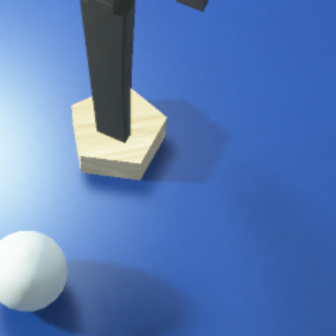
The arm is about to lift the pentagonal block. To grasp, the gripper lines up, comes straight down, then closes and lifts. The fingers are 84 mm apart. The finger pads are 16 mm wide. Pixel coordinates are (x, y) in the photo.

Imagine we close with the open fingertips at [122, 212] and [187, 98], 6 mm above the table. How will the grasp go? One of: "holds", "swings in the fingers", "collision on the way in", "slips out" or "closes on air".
holds
